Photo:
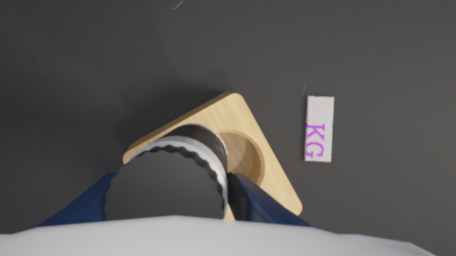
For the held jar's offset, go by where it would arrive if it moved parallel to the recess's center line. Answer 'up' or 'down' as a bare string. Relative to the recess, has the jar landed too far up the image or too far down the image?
up

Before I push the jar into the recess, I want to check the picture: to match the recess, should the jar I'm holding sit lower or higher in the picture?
lower

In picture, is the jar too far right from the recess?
No

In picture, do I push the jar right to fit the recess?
Yes

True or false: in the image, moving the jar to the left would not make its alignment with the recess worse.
False

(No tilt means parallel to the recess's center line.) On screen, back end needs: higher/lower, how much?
Lower, 3°

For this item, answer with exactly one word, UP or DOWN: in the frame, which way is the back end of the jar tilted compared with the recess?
UP

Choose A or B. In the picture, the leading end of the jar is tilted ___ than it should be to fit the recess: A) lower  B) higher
A

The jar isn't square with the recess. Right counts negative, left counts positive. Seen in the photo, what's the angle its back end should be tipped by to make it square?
-9°
